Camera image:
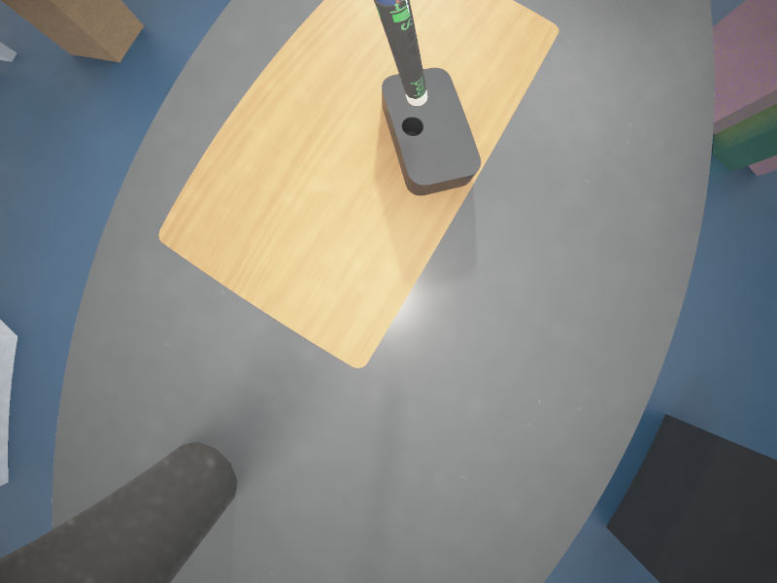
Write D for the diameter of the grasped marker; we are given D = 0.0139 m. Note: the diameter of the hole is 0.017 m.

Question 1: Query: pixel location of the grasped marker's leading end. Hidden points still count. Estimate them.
(417, 97)
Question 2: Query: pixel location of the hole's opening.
(412, 126)
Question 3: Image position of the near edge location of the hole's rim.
(411, 135)
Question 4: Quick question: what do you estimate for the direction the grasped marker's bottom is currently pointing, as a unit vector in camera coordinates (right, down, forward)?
[0.17, -0.12, 0.98]
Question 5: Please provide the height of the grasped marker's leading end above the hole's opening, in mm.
45.6
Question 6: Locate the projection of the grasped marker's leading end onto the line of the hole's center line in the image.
(417, 98)
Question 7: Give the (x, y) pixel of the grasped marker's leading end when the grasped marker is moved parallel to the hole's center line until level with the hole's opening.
(412, 125)
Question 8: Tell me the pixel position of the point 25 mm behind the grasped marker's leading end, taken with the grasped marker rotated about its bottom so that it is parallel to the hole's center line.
(420, 77)
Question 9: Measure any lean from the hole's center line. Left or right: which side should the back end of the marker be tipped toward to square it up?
Right
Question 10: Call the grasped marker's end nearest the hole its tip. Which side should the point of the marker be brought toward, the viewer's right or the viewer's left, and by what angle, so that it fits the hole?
The viewer's left, 8°
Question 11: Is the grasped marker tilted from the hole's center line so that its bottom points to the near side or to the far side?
far side
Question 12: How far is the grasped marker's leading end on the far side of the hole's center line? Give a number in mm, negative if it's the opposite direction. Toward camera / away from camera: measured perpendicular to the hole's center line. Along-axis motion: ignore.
0.8
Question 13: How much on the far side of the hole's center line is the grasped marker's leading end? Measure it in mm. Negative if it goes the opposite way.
0.8
